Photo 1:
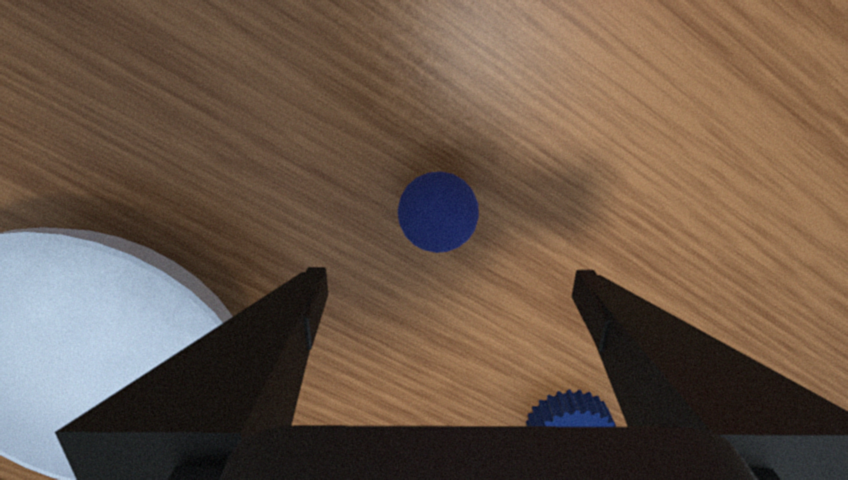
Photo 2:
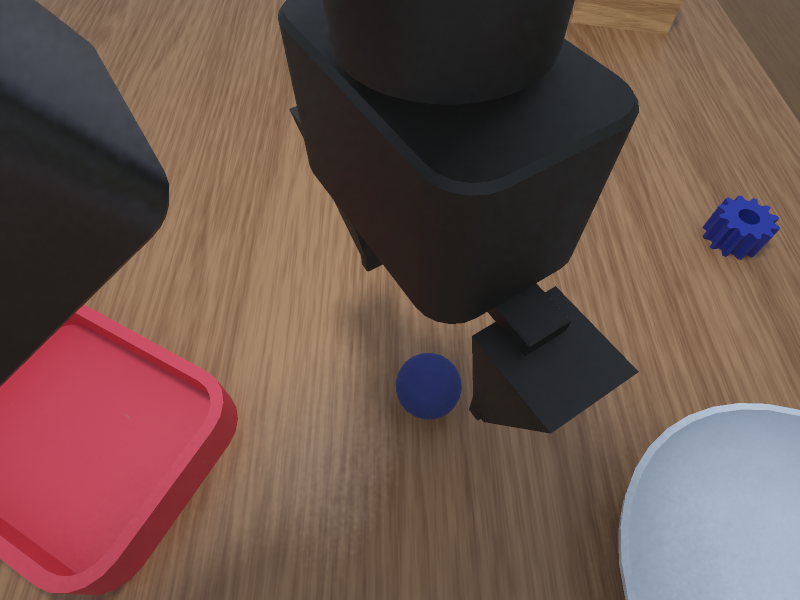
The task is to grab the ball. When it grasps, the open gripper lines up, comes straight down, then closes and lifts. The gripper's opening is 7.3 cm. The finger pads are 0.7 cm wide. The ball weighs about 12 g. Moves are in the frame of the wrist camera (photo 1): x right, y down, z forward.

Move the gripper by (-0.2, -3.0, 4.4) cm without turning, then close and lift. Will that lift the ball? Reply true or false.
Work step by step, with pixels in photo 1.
Open fingertips: (344, 193) and (532, 196)
Their height above the table: 2.6 cm
Way in: clear.
The fingers overlap it by 0.6 cm from their tips.
They meet a corner or a slope.
That's too steep for friction to hold.
Answer: false

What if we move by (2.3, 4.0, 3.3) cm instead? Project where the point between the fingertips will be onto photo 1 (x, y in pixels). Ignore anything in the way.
(508, 385)

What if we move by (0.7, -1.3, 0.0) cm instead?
(474, 237)
